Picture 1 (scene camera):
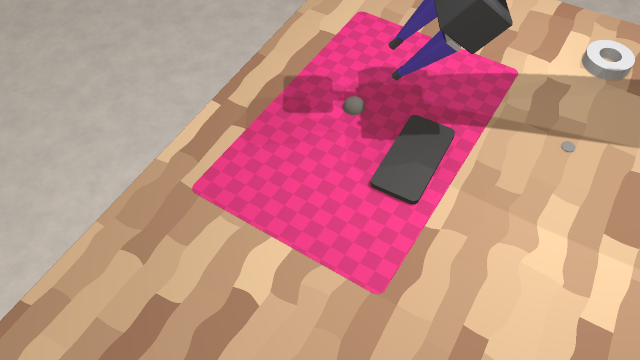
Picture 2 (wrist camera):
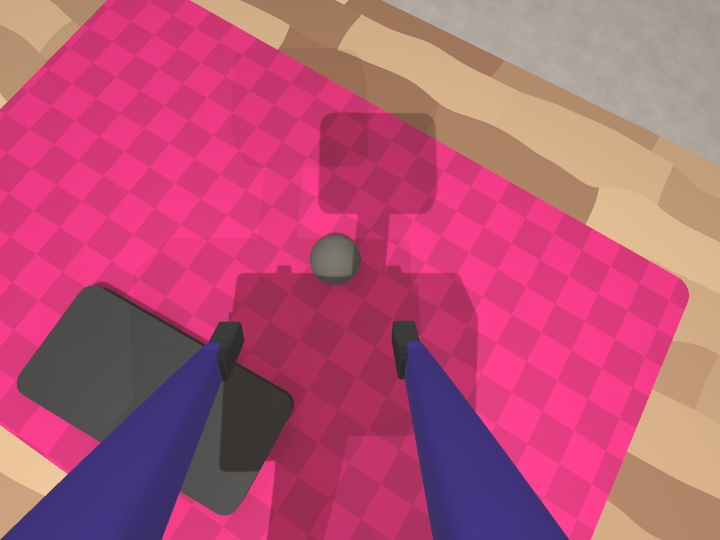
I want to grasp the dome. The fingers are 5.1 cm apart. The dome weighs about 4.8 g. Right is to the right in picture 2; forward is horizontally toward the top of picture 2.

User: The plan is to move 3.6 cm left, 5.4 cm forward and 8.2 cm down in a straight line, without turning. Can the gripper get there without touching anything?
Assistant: No.
